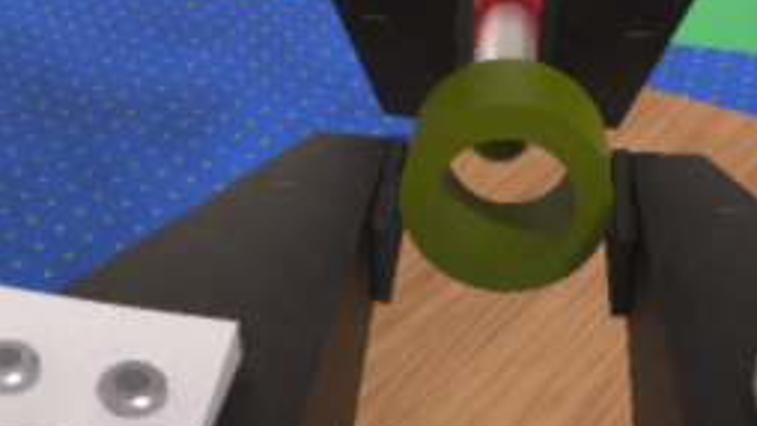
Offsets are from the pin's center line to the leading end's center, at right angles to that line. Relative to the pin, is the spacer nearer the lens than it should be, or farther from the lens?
Farther

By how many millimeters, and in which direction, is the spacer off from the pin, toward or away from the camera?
1.2 mm away from the camera

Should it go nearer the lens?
Yes

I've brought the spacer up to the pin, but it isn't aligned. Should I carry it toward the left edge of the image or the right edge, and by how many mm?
The left edge, 1.1 mm

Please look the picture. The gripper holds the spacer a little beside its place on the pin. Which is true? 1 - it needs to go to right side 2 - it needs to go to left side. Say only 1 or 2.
2
